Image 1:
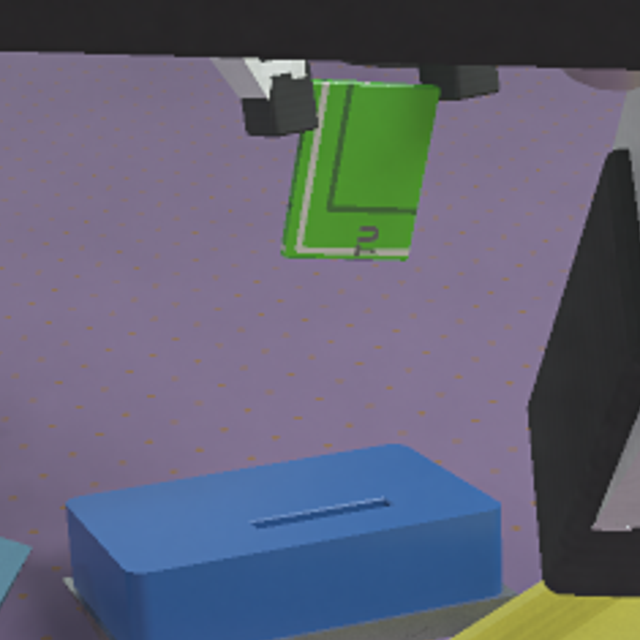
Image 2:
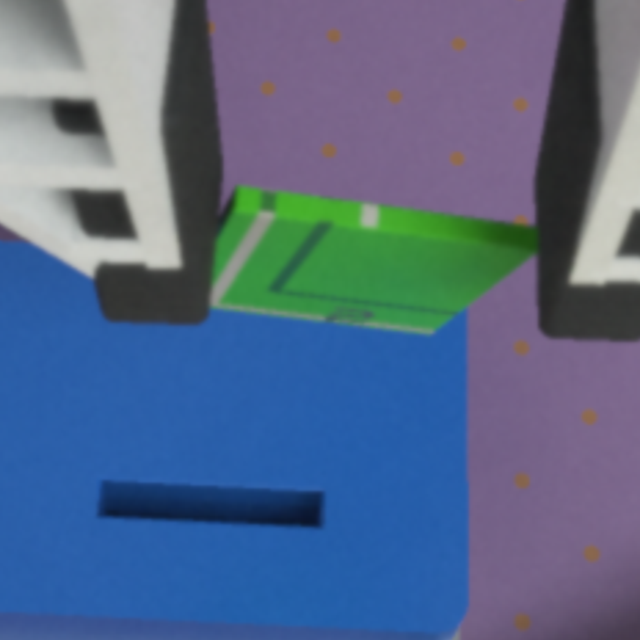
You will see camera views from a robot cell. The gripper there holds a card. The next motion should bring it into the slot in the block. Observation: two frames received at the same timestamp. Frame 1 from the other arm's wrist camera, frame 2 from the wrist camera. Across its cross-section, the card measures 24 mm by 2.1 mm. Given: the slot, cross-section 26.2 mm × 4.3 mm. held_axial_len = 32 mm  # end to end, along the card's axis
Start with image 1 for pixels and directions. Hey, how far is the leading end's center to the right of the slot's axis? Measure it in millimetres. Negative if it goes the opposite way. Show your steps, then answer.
Leading end at [344, 257], slot at [322, 512]
Gap along the axis ≈ 45.5 mm
Pushed straight in, it lands at [355, 497]
Its miss has a component of 34.3 px to the right
Scale that way ≈ 5.45 px/mm
Offset = 34.3 / 5.45 = 6.3 mm
Answer: 6.3

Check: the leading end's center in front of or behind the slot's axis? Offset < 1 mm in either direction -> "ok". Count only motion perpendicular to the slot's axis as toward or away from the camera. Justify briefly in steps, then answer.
Image 1: leading end at [344, 257], slot at [322, 512]
Image 2: leading end at [307, 309], slot at [210, 502]
Let g be the gap along the axis, d the offset away from image 1's camera, and s the offset to the right in image 1
s ≈ 6.3 mm
In image 1 it looks 45.5 mm out along the axis: 0.94 g + 0.33 d = 45.5
In image 2 it looks 17.9 mm out along the axis: 0.3 g + 0.86 d - 0.41 s = 17.9
Solving: g = 45.6 mm, d = 7.9 mm
Answer: behind

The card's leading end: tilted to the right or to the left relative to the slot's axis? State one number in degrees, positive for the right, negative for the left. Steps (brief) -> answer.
Leading end at [344, 257]
30 mm back along its center line: [373, 94]
If it were straight, that would be at [335, 89]
The difference has a component of 36.6 px to the right
At about 5.79 px/mm, that's 36.6 / 5.79 = 6.3 mm
Its rear end leans asin(6.3 / 30) = 12° that way, so its leading end points to the left
Answer: -12

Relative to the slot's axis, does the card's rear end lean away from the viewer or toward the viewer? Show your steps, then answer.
If it were straight, the card would be seen about 78° from end-on
It's seen about 72° from end-on
Its rear end leans 78 - 72 = 6° toward the viewer, so its leading end points away from the viewer
Answer: toward
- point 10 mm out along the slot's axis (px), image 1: [319, 460]
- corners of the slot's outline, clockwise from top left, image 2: [100, 479], [322, 490], [321, 526], [96, 514]
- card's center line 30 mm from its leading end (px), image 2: [384, 225]
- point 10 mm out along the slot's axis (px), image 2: [211, 475]
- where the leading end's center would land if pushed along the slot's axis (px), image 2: [287, 466]
